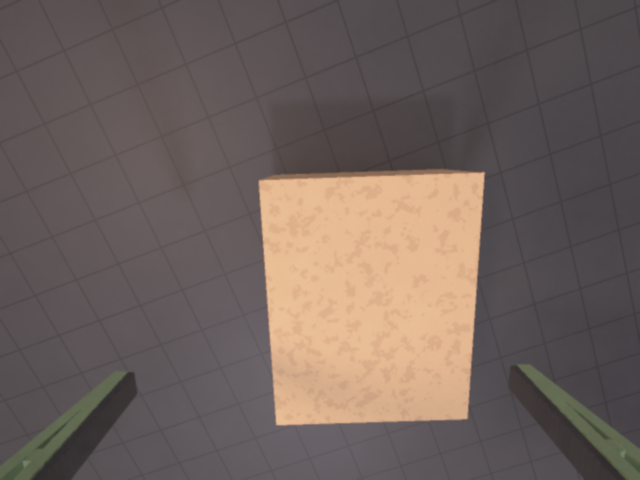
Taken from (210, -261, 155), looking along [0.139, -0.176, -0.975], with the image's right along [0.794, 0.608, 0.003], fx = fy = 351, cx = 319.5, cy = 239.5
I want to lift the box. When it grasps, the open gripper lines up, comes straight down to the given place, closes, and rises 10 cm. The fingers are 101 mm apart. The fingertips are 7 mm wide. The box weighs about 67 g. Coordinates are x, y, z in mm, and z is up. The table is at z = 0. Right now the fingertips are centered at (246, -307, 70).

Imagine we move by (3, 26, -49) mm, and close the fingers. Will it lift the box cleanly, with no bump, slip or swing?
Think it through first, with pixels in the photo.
Open fingertips: (239, 264) and (495, 260)
Their height above the table: 21 mm
Way in: clear.
The fingers overlap it by 19 mm from their tips.
Width at the pads: 71 mm
Once gripped, the pads press on it head-on.
Weight: about 67 g
Center of mass: (364, 288), 12 mm horizontally from the middle of where it's gripped
The pads can hold that.
Answer: Yes

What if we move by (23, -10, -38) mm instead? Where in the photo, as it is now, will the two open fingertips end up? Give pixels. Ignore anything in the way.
(223, 371) and (481, 367)

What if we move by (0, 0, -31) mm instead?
(180, 329) and (463, 324)

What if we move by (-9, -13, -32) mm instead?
(141, 337) and (418, 332)

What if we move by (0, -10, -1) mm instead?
(119, 406) and (481, 400)

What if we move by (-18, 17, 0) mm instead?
(111, 299) and (504, 292)

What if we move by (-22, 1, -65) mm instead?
(168, 263) and (396, 259)

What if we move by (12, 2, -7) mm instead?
(188, 382) and (529, 376)
